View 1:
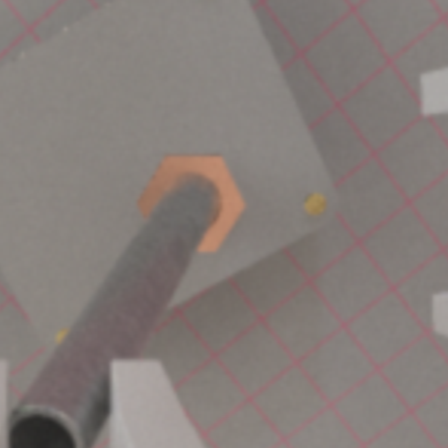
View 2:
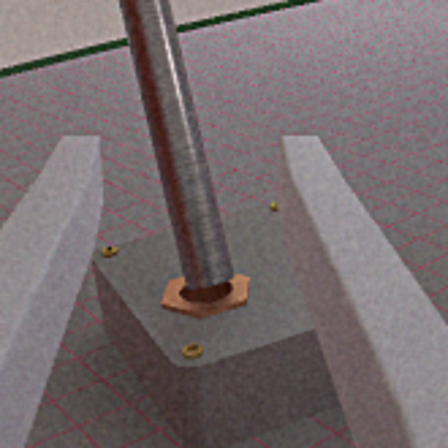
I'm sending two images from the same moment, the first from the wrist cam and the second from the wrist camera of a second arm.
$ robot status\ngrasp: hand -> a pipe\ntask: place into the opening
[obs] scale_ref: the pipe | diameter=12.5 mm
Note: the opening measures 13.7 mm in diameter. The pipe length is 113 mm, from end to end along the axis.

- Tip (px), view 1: (192, 200)
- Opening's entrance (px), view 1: (191, 204)
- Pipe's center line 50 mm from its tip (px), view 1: (142, 281)
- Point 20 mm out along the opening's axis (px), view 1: (202, 219)
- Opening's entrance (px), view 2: (206, 290)
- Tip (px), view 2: (210, 282)
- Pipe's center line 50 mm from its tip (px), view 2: (164, 87)
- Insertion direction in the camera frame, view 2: [0.12, 0.93, 0.35]
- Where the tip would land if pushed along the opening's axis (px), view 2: (211, 289)
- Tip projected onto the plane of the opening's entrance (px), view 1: (191, 198)

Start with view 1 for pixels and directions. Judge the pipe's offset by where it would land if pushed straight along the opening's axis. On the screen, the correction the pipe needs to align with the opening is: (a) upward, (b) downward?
(b) downward

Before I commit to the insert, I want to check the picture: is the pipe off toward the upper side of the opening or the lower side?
It's off toward the upper side in the picture.

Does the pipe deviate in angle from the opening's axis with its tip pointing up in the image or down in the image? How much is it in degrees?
Up, 9°

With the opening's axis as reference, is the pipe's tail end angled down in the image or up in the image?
Down

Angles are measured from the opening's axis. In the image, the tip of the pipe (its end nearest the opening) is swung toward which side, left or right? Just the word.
right

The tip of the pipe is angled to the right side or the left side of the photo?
It is angled to the right side.
